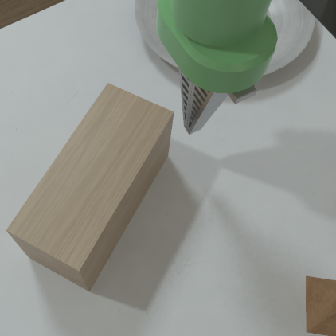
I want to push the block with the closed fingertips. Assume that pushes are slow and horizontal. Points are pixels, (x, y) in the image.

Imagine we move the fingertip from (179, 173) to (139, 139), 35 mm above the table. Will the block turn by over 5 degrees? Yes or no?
Yes
